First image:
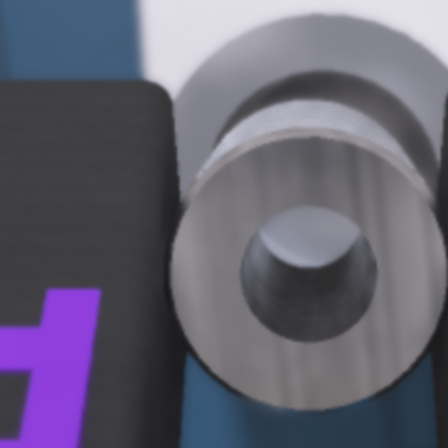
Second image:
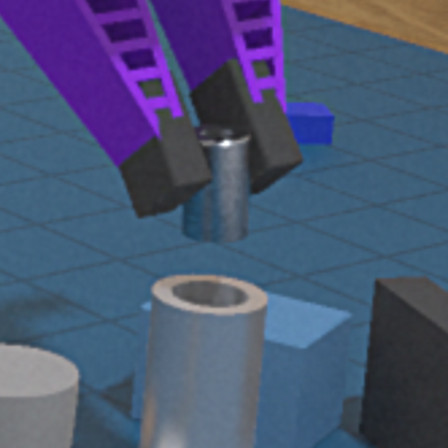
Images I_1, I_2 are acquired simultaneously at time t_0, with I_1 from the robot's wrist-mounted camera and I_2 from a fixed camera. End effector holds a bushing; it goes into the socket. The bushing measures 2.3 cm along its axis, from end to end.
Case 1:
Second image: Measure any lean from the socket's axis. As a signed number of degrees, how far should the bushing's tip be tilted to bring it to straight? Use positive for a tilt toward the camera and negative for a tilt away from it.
+2°
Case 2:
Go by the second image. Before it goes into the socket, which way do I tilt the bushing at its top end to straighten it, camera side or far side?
Far side
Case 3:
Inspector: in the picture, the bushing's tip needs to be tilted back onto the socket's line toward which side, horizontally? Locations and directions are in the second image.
Left
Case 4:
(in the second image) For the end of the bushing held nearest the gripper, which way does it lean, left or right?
left
